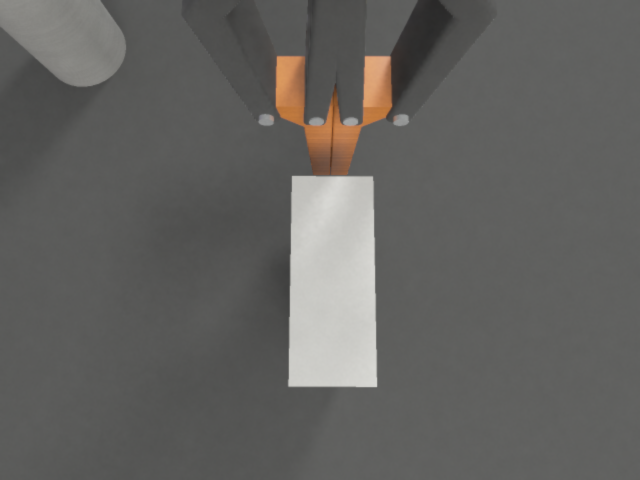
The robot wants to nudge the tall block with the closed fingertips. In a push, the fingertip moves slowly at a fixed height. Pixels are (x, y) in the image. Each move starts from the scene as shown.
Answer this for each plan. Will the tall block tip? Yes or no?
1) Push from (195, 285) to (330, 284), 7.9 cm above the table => Yes
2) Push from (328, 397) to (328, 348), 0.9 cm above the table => No
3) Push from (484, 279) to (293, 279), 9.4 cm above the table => Yes
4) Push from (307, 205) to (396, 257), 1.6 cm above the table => No
